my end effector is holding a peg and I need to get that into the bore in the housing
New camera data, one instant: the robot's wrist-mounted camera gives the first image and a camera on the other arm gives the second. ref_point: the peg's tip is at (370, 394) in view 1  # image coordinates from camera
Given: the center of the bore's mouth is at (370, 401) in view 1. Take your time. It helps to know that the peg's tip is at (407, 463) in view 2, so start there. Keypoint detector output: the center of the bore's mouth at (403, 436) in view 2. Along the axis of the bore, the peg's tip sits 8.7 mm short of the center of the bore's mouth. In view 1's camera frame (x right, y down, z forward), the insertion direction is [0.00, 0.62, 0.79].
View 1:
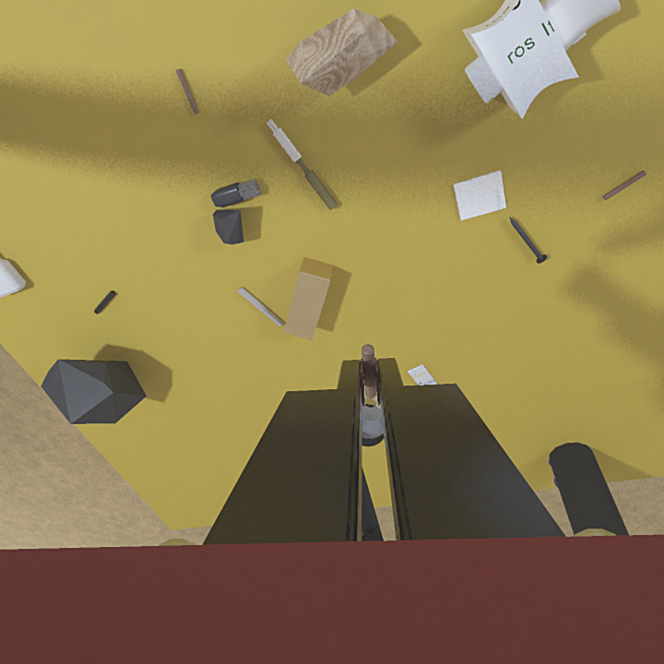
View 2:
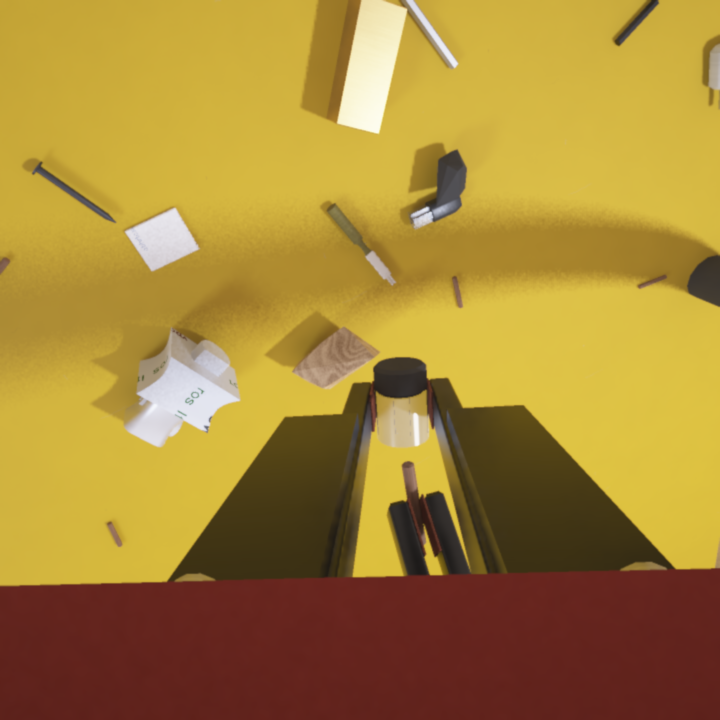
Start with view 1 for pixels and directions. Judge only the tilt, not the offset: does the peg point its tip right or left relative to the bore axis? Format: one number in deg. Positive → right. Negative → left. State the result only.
5.2
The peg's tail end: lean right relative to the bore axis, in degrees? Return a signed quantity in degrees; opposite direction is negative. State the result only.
-5.2
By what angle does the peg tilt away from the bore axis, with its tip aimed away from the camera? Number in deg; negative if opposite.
2.7
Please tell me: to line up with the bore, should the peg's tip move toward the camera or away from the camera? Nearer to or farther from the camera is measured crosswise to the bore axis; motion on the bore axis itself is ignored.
away
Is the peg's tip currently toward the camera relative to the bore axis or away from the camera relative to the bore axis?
toward
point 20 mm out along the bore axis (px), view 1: (373, 372)
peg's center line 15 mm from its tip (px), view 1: (369, 372)
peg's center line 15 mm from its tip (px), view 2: (414, 504)
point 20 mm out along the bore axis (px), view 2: (405, 491)
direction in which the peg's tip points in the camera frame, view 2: [-0.17, -0.95, -0.26]
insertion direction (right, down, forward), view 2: [-0.07, -0.96, -0.28]
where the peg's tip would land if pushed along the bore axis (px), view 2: (406, 438)
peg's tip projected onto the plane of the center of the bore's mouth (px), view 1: (369, 406)
